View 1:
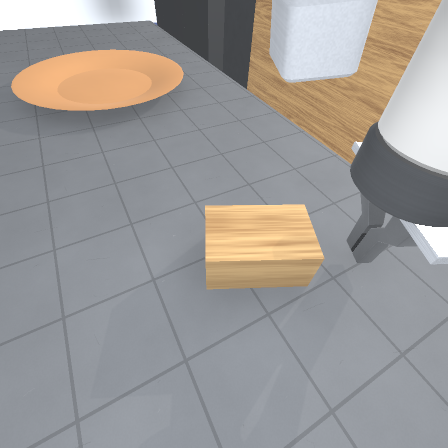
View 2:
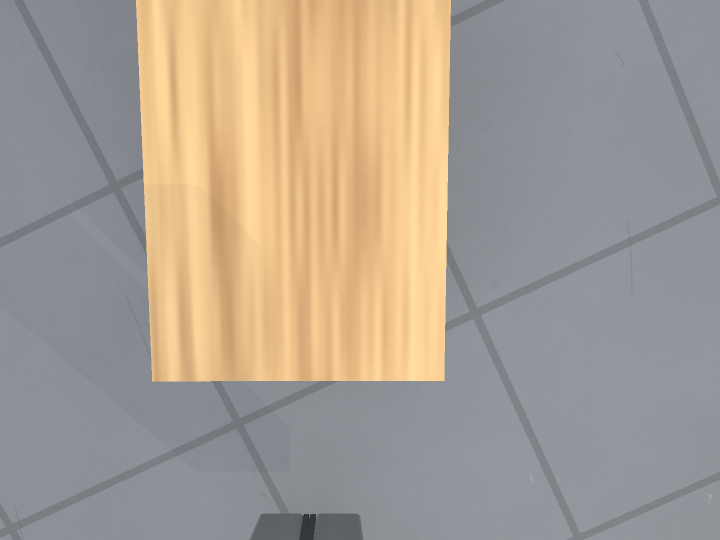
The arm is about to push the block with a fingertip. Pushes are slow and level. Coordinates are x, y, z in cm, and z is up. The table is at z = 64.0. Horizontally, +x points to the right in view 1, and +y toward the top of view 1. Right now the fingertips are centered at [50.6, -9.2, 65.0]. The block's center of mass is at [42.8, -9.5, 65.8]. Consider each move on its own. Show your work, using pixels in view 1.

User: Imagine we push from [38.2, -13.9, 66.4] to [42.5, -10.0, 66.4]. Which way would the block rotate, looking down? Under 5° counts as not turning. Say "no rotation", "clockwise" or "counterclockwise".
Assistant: Center of mass: [256, 246]
Path: [183, 299] to [254, 246]
Looking along the push, its line passes 0.2 cm right of the center of mass.
The fingertip meets that side 52° from head-on, so it slides along it, and the force ends up left of the center of mass.
That turns it clockwise.
Answer: clockwise

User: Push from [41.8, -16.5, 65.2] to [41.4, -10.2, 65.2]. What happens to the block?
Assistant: Center of mass: [256, 246]
Path: [247, 355] to [237, 258]
Looking along the push, its line passes 1.4 cm left of the center of mass.
Pushing on the left turns it clockwise.
Answer: It slides, and turns clockwise by about 30° (seen from above).

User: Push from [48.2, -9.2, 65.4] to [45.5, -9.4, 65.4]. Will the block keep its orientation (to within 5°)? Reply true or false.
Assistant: Center of mass: [256, 246]
Path: [329, 247] to [292, 248]
The line of the push goes through the center of mass.
That leaves almost no lever to turn it.
Answer: true

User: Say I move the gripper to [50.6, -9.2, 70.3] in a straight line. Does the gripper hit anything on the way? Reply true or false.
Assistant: Path of the gripper's tip: [358, 250] to [398, 198]
Height above the table: 1.0 cm to 6.3 cm
Nothing is in the way.
Answer: false

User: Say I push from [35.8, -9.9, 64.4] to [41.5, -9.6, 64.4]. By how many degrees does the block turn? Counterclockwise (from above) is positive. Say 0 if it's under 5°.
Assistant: Center of mass: [256, 246]
Path: [159, 259] to [236, 257]
The line of the push goes through the center of mass.
That leaves almost no lever to turn it.
Answer: 0

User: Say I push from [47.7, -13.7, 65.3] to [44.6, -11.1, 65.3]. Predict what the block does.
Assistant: Center of mass: [256, 246]
Path: [339, 307] to [284, 269]
The line of the push goes through the center of mass.
The fingertip meets that side 47° from head-on, so it slides along it, and the force ends up right of the center of mass.
That turns it counterclockwise.
Answer: It slides, and turns counterclockwise by about 20° (seen from above).
